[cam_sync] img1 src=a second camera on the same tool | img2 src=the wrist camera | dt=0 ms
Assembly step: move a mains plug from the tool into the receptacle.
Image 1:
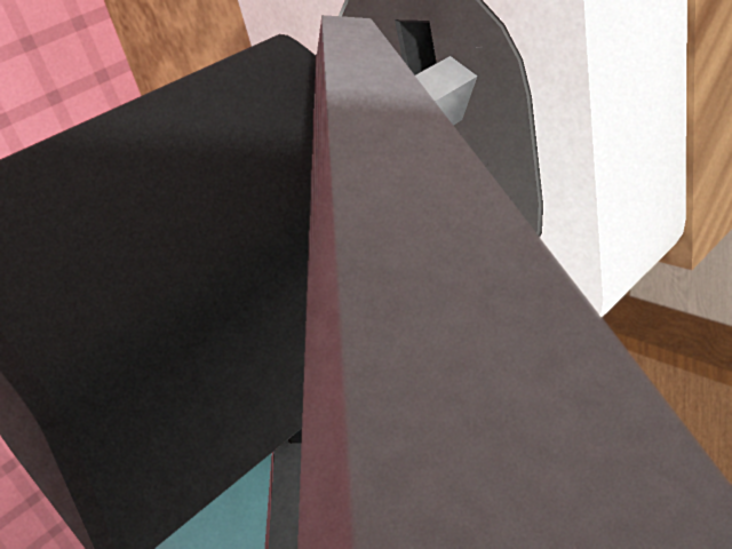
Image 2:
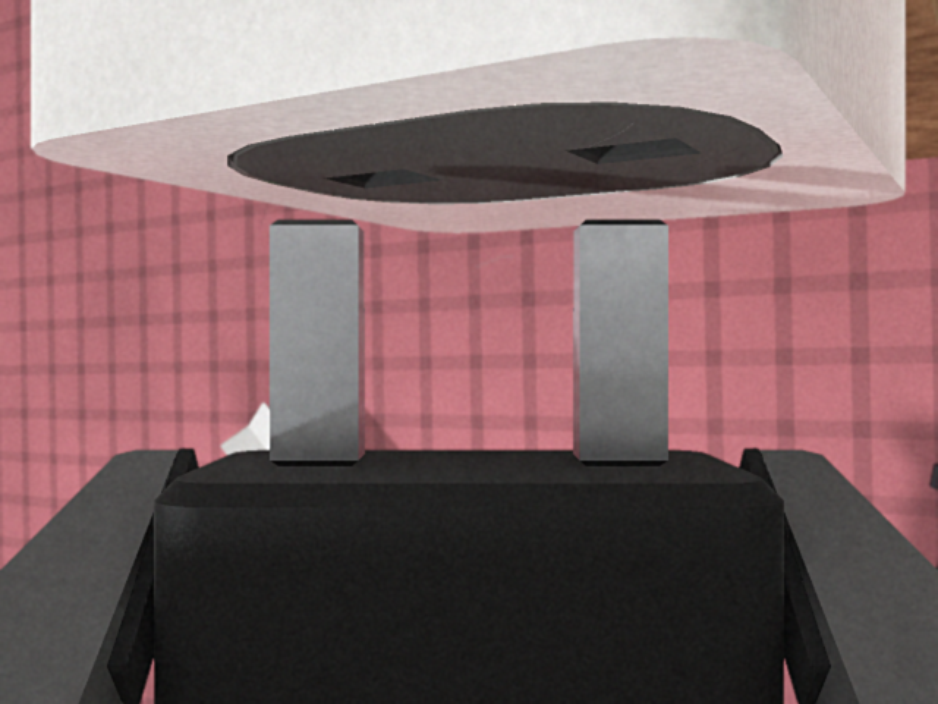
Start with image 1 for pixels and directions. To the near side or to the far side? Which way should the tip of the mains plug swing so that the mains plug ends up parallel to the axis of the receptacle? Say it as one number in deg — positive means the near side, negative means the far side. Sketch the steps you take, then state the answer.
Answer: If it were straight, the mains plug would be seen about 50° from end-on
It's seen about 50° from end-on
Its tail end leans 50 - 50 = 0°
So: 0
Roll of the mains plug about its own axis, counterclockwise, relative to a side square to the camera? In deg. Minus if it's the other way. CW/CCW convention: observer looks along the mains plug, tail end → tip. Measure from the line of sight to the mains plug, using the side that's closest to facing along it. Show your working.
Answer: Across its tip, its midline runs from [424, 147] to [448, 165]
Square to the camera, that would run from [427, 142] to [445, 170]
So it's rolled about 28° counterclockwise
So: +28
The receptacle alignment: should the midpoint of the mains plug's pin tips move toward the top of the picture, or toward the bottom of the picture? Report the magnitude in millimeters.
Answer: Up, 2.6 mm
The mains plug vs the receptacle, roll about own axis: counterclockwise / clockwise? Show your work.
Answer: Across its tip, its midline runs from [424, 147] to [448, 165]
Matched to the receptacle, that would run from [424, 154] to [448, 158]
So it's rolled about 30° clockwise
So: Clockwise
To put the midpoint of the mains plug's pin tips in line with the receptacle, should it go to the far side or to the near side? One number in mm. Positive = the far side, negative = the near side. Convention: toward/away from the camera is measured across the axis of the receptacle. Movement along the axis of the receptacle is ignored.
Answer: +4.1
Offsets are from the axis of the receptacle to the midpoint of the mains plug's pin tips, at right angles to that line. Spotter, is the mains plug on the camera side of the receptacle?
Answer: Yes
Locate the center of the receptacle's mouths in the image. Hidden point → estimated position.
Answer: [432, 134]
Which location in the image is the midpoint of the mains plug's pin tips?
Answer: [436, 156]
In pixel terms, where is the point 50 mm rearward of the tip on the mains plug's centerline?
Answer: [75, 390]
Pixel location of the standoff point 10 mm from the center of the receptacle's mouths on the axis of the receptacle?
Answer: [380, 167]
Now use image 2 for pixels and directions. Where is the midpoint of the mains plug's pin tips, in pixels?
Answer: [469, 221]
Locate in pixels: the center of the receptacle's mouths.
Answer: [499, 166]
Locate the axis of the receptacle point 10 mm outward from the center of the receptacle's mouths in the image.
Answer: [499, 295]
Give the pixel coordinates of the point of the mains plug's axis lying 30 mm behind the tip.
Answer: [469, 632]
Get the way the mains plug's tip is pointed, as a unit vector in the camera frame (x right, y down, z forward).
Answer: [0.00, -1.00, 0.00]
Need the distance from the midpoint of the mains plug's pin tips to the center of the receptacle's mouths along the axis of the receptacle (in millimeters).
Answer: 4.8 mm
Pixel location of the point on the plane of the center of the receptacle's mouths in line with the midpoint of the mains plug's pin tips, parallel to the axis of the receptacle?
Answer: [469, 155]
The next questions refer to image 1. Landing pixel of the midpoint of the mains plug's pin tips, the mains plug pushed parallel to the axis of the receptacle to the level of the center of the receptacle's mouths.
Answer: [461, 140]
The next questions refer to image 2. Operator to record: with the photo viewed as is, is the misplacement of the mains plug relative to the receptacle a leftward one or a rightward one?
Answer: Leftward
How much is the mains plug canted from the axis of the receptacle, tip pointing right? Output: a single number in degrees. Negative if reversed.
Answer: 0
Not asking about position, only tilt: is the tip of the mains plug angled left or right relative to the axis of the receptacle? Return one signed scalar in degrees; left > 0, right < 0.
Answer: 0
